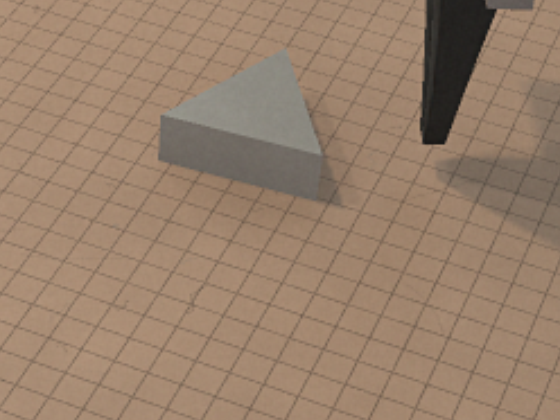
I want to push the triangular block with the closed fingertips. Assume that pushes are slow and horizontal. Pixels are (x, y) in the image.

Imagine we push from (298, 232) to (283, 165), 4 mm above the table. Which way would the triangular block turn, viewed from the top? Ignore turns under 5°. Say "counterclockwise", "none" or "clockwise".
counterclockwise
